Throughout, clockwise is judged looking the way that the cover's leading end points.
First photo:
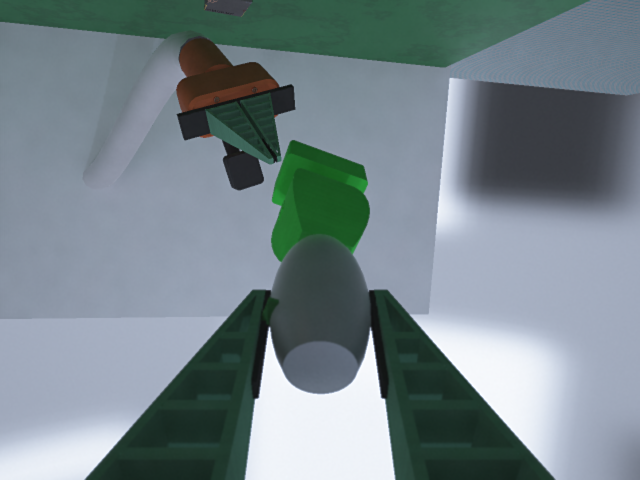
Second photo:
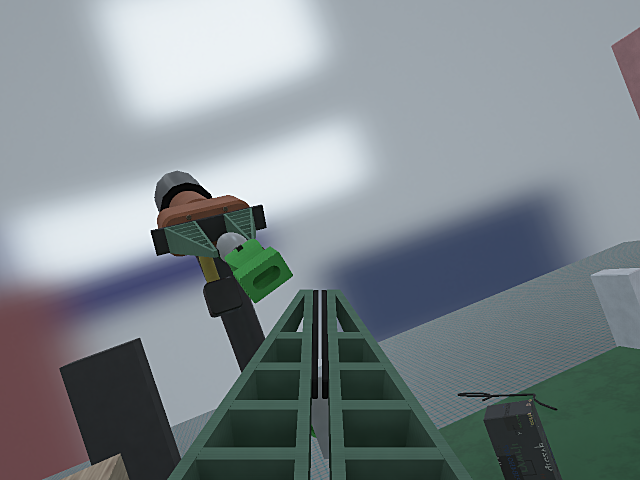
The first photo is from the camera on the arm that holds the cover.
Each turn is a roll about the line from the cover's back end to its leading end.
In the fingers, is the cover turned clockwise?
yes
